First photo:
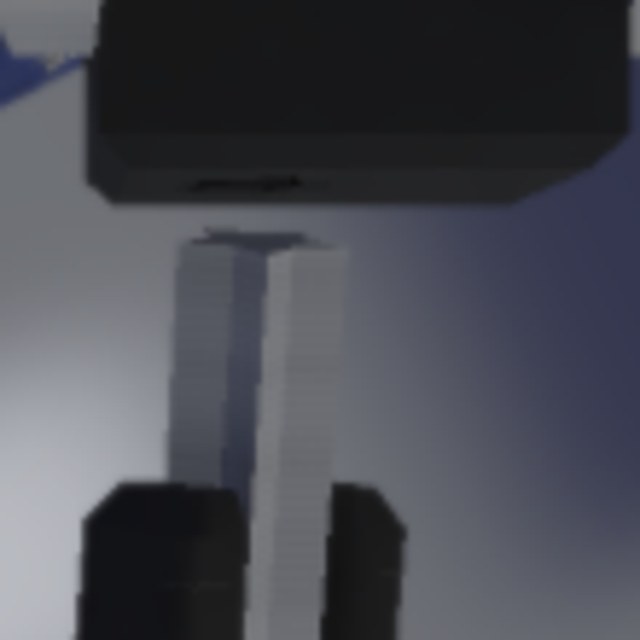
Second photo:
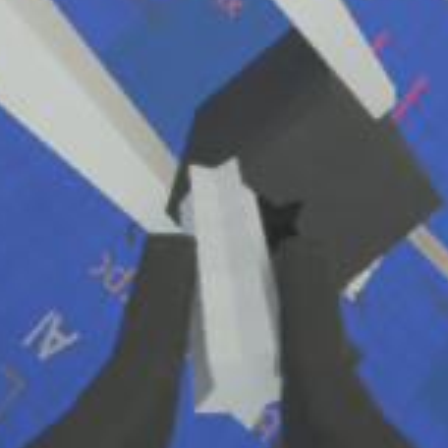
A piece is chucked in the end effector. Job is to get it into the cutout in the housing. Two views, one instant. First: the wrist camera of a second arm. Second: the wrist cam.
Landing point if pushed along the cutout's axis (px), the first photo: (260, 167)
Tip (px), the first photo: (260, 240)

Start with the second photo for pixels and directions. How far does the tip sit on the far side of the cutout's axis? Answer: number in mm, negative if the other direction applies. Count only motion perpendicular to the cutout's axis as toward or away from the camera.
-5.9

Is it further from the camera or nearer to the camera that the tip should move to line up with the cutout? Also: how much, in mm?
Further, 5.9 mm
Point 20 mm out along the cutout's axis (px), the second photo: (273, 319)
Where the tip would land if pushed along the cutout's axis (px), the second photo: (217, 177)

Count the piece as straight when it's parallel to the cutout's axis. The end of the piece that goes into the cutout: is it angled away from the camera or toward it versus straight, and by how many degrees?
Toward the camera, 11°
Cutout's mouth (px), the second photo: (270, 228)
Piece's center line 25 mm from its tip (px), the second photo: (241, 358)
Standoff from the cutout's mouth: 3.5 mm

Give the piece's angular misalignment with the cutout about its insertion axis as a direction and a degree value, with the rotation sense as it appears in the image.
anticlockwise 19 deg
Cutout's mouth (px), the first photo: (252, 186)

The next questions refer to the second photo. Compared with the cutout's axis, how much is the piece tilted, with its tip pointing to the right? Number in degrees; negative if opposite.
-8

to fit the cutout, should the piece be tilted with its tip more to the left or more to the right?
right
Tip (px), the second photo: (216, 188)
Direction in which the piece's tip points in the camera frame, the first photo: [0.03, -0.96, -0.27]
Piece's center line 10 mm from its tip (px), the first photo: (247, 443)
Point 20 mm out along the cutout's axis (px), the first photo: (250, 574)
